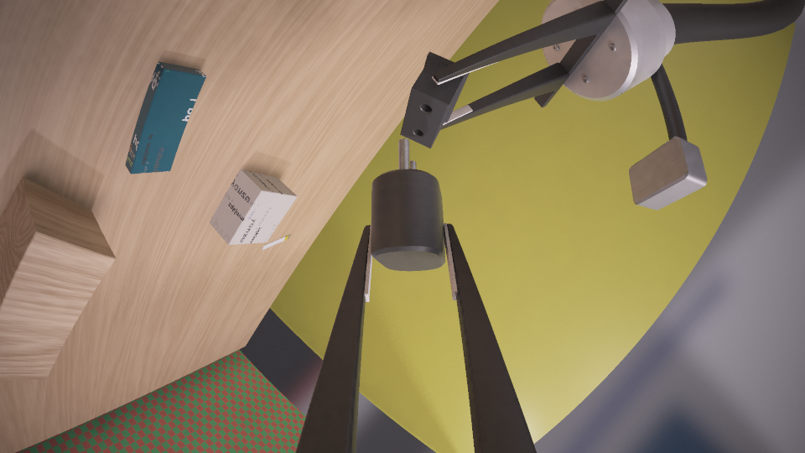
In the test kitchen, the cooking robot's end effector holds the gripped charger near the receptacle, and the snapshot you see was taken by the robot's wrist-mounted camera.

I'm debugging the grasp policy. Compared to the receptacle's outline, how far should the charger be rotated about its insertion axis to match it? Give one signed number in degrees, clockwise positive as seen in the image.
18°

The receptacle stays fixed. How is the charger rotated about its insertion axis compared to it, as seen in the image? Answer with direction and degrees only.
counterclockwise 18 degrees

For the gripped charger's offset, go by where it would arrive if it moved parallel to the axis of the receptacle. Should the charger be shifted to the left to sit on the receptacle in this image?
Yes

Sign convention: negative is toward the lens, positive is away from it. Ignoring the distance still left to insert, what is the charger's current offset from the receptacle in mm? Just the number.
2.7

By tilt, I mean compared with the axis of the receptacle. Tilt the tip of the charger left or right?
Right

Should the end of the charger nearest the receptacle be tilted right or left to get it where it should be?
right

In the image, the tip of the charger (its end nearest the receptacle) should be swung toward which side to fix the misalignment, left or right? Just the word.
right

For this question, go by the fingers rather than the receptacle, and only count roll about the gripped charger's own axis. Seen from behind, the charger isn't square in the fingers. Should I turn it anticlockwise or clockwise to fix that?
clockwise

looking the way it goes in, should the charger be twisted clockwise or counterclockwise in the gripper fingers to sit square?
clockwise

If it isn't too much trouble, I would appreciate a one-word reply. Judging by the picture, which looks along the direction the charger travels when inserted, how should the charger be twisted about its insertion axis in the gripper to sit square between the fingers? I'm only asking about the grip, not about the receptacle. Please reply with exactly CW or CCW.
CW
